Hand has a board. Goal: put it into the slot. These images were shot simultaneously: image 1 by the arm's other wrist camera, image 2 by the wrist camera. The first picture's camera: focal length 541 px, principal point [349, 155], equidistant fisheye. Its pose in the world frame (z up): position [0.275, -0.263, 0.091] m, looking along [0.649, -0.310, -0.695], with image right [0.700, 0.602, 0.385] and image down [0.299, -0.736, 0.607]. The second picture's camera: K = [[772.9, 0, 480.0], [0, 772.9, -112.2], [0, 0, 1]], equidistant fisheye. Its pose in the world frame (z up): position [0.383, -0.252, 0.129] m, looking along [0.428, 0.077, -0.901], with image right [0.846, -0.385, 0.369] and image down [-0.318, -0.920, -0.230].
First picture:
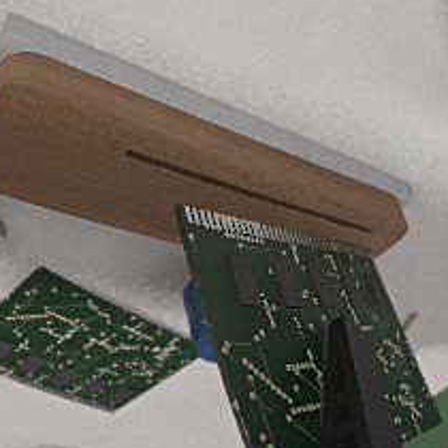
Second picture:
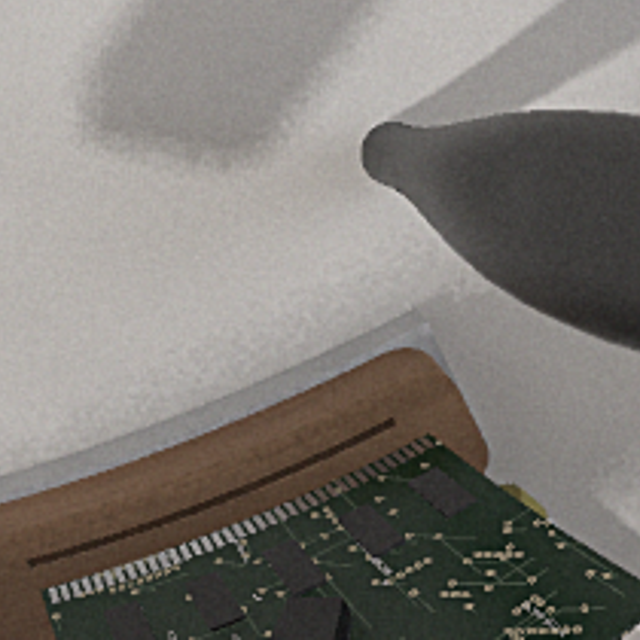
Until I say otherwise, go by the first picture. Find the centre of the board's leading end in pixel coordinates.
[291, 231]
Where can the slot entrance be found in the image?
[267, 200]
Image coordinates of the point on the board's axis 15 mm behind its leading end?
[311, 286]
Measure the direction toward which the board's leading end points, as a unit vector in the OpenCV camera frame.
[-0.36, -0.81, 0.46]
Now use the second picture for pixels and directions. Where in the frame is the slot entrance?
[207, 505]
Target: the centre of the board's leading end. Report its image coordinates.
[245, 522]
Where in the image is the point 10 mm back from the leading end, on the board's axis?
[269, 556]
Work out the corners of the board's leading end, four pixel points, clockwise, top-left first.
[48, 587], [421, 436], [422, 442], [52, 592]
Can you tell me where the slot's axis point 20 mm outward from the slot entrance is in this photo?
[227, 580]
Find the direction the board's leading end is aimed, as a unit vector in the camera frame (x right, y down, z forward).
[-0.61, 0.06, 0.79]
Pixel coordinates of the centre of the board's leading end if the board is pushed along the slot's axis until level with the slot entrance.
[236, 495]
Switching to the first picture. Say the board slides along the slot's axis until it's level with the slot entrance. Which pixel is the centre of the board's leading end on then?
[284, 206]
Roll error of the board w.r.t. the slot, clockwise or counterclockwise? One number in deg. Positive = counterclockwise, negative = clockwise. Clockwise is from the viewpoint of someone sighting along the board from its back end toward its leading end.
-10
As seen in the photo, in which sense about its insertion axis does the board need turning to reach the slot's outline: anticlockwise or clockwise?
anticlockwise
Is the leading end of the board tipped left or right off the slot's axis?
left
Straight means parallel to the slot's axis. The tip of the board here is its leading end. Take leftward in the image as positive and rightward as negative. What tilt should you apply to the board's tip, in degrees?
-5°
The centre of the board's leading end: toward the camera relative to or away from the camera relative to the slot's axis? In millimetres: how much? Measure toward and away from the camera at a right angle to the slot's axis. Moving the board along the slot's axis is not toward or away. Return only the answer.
away, 4 mm
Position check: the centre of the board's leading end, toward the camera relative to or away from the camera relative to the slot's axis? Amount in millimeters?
away, 4 mm
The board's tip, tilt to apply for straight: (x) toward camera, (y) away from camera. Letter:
y
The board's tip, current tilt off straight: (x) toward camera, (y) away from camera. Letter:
x
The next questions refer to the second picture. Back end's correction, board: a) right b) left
b
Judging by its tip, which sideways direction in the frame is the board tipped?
Left
